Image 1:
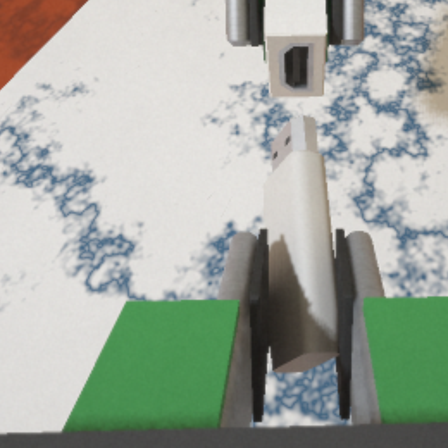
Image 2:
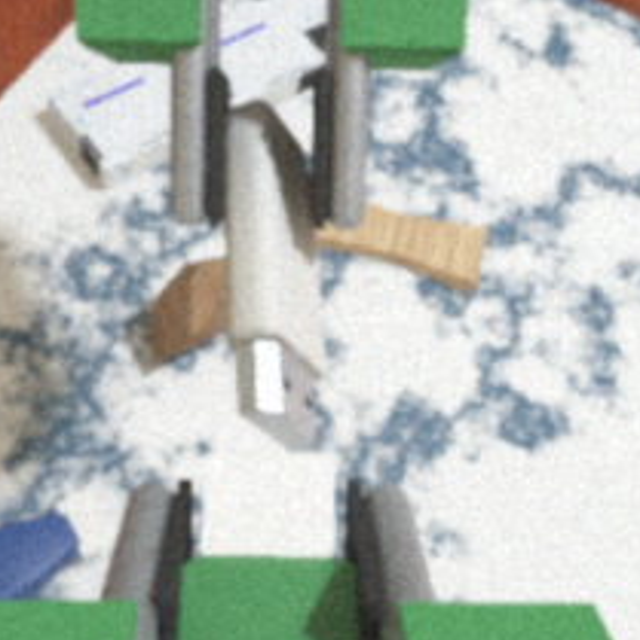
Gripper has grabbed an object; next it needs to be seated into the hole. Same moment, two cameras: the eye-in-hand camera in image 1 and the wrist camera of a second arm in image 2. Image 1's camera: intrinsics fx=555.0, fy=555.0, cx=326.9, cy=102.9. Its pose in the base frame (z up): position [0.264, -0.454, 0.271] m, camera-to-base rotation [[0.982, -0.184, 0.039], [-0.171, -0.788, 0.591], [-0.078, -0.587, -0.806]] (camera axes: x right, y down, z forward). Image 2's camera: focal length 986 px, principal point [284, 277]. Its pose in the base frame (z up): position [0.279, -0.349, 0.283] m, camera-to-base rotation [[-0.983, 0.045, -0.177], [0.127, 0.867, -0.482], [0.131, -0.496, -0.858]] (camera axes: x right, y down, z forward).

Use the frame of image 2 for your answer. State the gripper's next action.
Tilt the object's tail end 3° right, pivoting on its tip. Turn it 26° counterclockwise, as seen from its tail end. Shift the object 1.4 mm left and 8.4 mm toward the camera. Then slide it straight in.
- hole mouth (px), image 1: [296, 68]
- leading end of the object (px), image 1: [290, 132]
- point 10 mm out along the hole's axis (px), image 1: [296, 109]
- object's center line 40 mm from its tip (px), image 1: [303, 333]
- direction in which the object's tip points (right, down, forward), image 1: [-0.09, -0.81, 0.58]
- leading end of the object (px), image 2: [281, 431]
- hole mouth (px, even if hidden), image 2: [269, 491]
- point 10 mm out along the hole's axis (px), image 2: [269, 403]
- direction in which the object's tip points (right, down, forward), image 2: [0.05, 0.86, -0.51]
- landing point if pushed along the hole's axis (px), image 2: [281, 517]
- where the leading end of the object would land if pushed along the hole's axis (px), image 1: [290, 91]

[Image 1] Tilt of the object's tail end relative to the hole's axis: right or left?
right

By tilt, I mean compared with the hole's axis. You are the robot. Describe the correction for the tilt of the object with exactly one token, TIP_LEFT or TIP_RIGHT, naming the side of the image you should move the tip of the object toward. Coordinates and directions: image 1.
TIP_RIGHT

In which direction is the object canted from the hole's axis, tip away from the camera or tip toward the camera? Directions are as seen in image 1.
away

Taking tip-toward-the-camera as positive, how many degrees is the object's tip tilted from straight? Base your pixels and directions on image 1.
-2 degrees

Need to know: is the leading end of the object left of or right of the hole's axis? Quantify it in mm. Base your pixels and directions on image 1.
left, 1.4 mm

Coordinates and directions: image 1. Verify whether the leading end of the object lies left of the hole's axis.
yes
